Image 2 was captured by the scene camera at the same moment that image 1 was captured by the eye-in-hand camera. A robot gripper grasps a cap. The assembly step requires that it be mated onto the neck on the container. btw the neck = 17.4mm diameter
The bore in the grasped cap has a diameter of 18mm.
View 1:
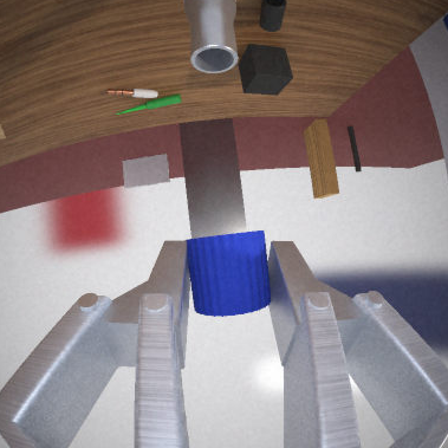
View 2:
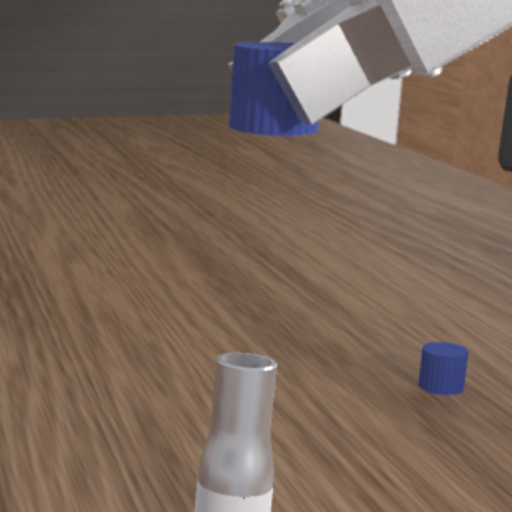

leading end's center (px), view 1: (224, 234)
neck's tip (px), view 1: (214, 60)
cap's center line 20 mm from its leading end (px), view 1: (232, 299)
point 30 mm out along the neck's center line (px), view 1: (218, 128)
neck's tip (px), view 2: (246, 360)
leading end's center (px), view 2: (273, 128)
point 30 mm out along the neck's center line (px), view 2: (256, 256)
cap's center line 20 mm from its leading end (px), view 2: (278, 52)
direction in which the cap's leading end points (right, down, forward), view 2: [-0.03, 0.94, 0.35]
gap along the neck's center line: 65 mm
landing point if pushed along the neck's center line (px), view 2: (250, 360)
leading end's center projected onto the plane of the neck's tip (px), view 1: (214, 58)
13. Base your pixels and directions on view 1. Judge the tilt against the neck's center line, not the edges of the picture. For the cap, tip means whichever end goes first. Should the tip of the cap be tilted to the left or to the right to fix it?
The tip should be tilted to the right.
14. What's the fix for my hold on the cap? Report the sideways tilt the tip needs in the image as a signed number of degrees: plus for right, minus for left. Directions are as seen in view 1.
4.6°
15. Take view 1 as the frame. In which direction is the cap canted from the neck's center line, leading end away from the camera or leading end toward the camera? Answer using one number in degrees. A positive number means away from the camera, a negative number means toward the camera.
-3.5
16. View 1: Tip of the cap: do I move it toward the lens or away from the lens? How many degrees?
Away from the lens, 3.5°
